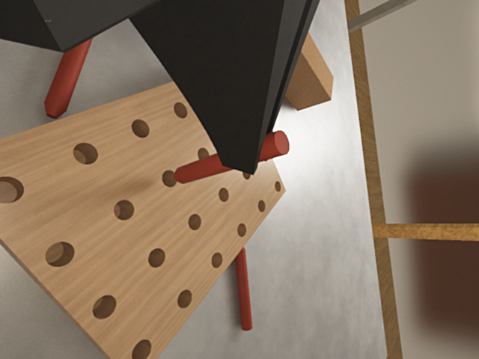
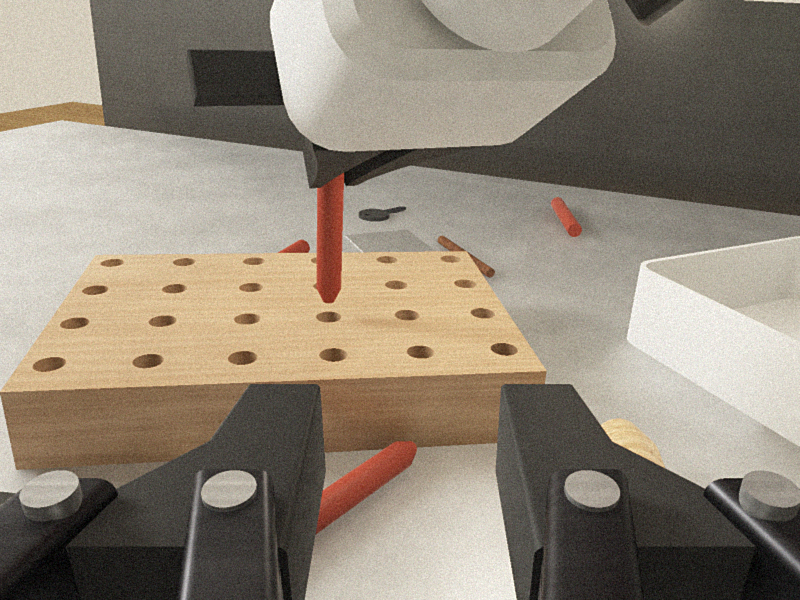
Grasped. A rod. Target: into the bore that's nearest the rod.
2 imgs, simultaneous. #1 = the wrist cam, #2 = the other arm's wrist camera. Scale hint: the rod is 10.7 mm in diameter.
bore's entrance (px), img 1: (169, 178)
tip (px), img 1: (176, 177)
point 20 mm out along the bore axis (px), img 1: (188, 174)
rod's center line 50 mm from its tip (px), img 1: (231, 159)
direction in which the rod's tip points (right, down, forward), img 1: [-0.71, 0.16, 0.68]
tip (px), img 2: (328, 300)
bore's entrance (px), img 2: (328, 317)
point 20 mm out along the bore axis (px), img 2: (328, 274)
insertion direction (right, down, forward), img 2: [-0.05, 0.92, 0.40]
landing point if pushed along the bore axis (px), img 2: (328, 317)
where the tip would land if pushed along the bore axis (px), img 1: (169, 178)
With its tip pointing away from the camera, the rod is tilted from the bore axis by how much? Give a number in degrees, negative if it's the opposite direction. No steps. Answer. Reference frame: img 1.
+1.8
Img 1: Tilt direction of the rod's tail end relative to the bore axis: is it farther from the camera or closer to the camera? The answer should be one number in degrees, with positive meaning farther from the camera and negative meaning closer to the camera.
-1.8
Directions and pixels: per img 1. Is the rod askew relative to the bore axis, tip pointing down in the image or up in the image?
down
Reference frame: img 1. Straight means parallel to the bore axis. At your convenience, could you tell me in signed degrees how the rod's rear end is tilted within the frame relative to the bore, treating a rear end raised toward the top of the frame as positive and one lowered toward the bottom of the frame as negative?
+3.6°
